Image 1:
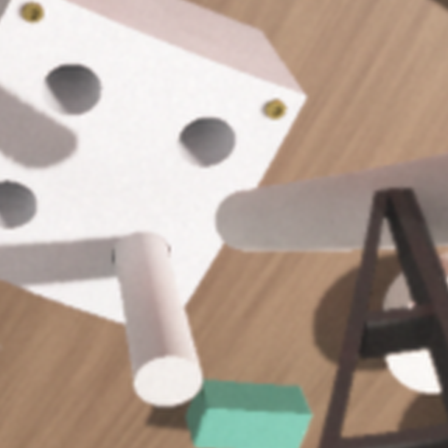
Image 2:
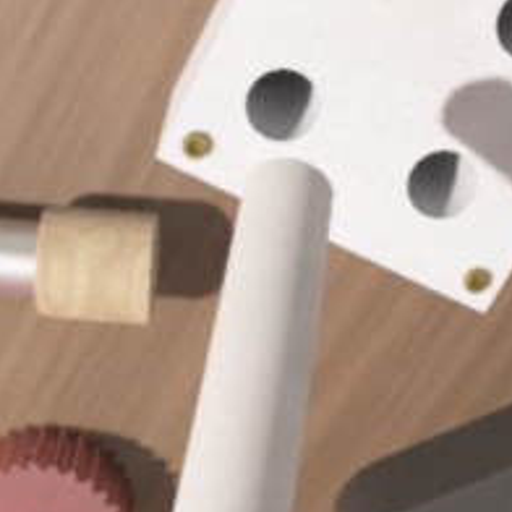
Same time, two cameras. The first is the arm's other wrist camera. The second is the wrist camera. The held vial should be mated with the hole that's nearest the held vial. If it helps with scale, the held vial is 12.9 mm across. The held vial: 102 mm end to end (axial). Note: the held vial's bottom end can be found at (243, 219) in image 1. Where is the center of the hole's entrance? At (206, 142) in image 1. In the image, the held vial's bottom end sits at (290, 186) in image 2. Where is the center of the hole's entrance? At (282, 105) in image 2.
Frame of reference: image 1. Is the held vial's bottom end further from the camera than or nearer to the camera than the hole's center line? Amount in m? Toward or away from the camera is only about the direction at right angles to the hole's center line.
Nearer, 0.0006 m
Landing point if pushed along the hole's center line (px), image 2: (278, 110)
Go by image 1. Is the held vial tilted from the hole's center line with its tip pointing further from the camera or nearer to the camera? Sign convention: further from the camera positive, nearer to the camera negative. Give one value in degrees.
24
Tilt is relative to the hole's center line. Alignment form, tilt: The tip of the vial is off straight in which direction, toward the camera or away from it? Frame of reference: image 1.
The tip is off straight by 24° away from the camera.
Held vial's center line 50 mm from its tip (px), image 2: (235, 502)
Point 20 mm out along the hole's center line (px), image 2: (287, 135)
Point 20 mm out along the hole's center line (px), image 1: (220, 176)
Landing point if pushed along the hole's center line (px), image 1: (210, 138)
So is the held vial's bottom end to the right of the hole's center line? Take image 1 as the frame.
Yes
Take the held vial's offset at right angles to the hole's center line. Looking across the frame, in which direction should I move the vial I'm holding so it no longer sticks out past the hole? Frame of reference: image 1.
To the left.
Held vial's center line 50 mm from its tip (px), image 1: (341, 212)
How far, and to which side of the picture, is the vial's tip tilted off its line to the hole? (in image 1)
17° to the left
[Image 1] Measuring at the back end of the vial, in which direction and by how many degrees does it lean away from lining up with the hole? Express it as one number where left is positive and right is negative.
-17°
